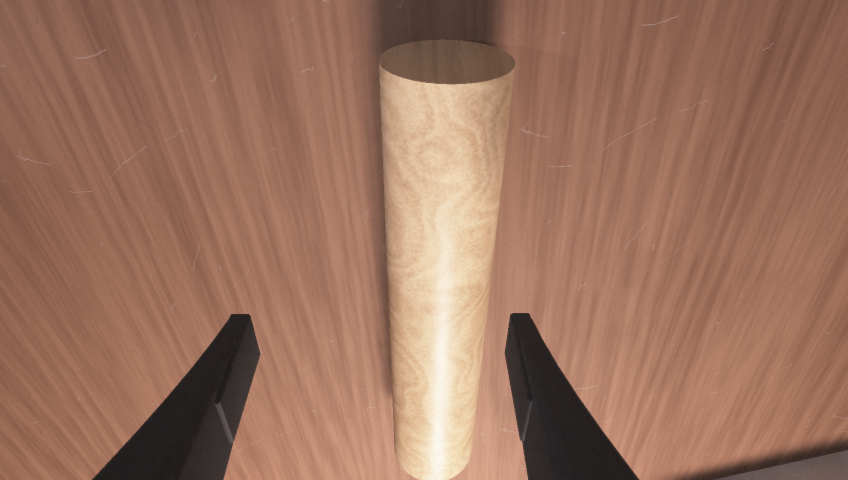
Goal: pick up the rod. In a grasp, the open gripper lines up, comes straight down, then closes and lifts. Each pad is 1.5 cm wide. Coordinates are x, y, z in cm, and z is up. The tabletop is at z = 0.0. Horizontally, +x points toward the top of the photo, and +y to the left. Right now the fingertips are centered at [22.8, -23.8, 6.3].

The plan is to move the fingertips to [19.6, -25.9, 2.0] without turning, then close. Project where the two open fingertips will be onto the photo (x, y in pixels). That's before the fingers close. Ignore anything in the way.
[350, 309] and [537, 308]

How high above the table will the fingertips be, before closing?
2.0 cm

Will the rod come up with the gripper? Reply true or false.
true

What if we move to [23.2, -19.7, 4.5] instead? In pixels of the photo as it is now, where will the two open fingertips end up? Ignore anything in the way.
[142, 283] and [376, 283]

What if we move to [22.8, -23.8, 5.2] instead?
[264, 308] and [502, 307]
